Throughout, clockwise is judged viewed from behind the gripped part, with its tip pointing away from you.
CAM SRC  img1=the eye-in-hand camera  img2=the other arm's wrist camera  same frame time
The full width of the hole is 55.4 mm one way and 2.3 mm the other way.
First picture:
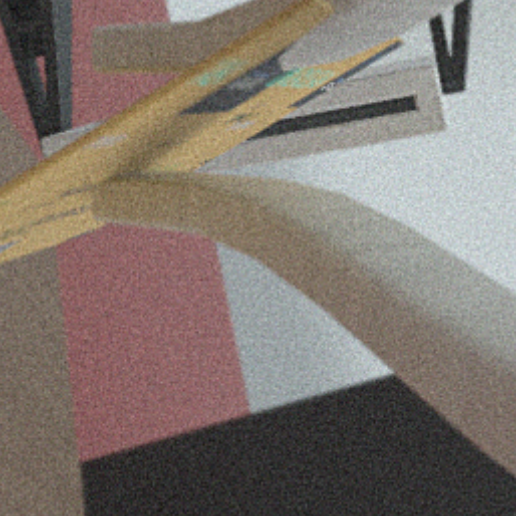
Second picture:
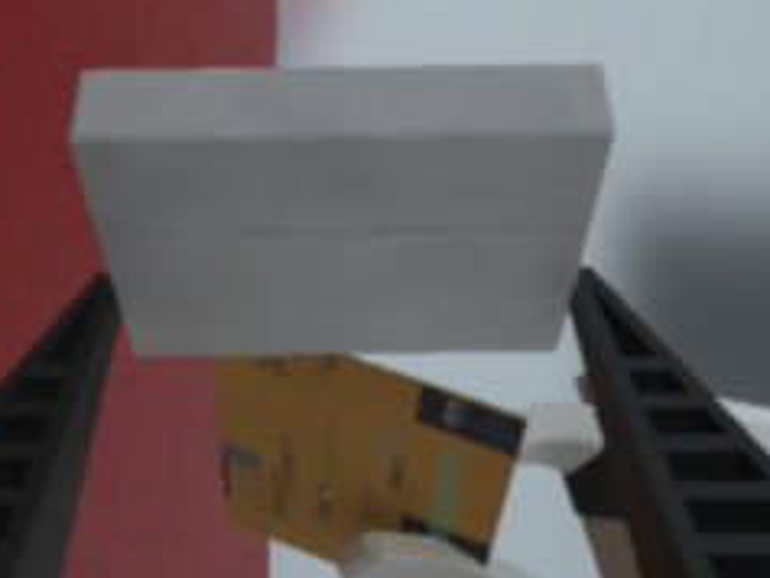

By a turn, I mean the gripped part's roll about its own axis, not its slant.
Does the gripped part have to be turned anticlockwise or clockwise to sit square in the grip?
clockwise
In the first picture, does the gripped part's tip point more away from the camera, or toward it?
away
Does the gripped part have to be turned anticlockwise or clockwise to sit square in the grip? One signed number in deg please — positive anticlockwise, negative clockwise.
-31
